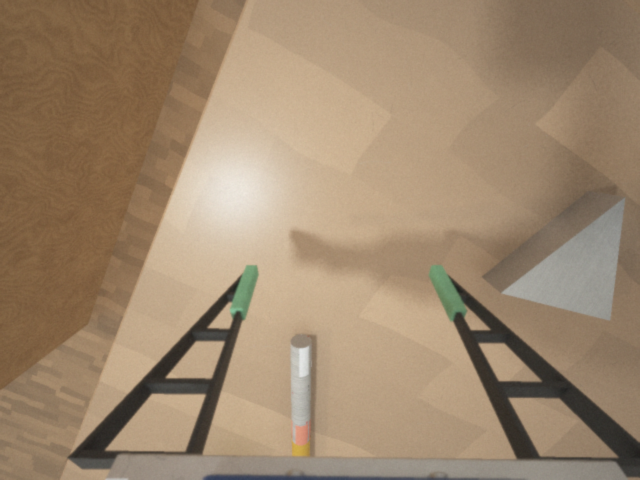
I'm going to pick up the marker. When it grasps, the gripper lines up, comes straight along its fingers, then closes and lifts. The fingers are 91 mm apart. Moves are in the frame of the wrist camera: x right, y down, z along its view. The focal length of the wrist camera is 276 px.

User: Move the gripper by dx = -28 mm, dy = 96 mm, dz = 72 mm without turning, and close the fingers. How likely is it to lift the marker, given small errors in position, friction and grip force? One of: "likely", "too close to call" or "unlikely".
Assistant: too close to call

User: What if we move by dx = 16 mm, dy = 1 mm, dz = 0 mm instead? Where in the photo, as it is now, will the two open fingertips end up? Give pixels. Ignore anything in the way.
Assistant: (288, 272) and (459, 272)

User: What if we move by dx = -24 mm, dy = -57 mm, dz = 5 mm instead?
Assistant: (216, 166) and (381, 165)

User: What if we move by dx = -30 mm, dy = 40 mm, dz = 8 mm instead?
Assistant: (207, 338) and (369, 339)

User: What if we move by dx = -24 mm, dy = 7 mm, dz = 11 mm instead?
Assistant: (221, 279) and (379, 280)

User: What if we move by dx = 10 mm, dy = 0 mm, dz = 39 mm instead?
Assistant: (286, 263) and (421, 264)

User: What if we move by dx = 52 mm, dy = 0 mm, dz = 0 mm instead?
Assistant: (354, 269) and (526, 270)

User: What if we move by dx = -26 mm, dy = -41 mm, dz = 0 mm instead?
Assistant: (209, 193) and (379, 193)
